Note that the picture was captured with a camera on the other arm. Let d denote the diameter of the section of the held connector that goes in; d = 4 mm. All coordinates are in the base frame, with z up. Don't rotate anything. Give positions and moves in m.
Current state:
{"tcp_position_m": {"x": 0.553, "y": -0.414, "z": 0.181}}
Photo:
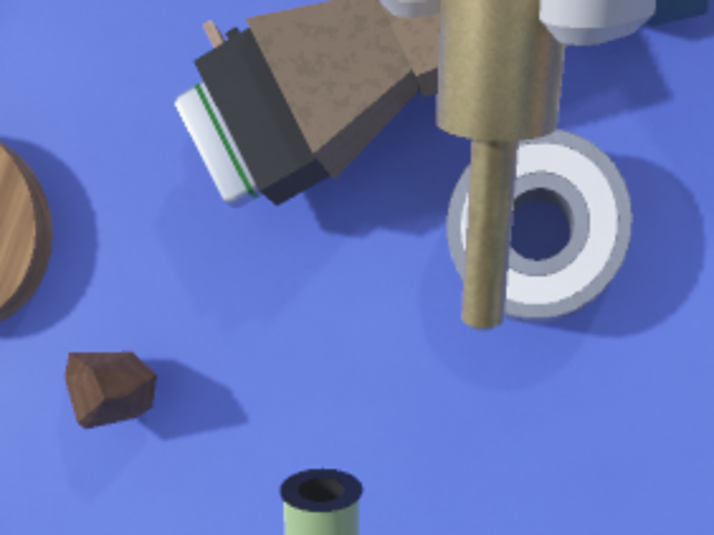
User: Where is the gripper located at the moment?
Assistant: {"x": 0.553, "y": -0.414, "z": 0.181}
